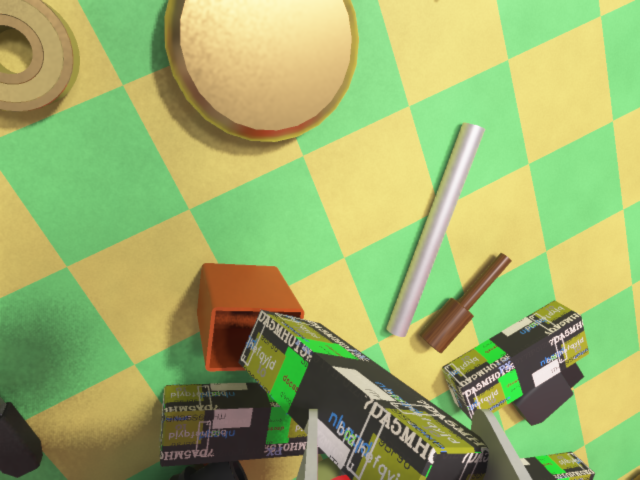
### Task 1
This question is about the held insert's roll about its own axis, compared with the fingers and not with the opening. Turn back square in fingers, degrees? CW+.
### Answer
-28.9°

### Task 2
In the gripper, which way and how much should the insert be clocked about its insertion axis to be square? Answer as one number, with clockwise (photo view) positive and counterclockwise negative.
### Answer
-28.9°

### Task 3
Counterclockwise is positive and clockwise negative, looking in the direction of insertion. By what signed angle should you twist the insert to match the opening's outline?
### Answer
+18.5°

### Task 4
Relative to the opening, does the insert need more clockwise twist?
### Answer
No.

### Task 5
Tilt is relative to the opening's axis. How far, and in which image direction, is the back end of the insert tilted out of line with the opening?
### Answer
17.0° to the right

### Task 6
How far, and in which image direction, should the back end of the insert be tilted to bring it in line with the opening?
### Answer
17.0° to the left

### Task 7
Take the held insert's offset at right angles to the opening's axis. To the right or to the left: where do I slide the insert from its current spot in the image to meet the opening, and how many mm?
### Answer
To the left, 7.8 mm

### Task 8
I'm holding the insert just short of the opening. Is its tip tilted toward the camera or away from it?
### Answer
Toward the camera.
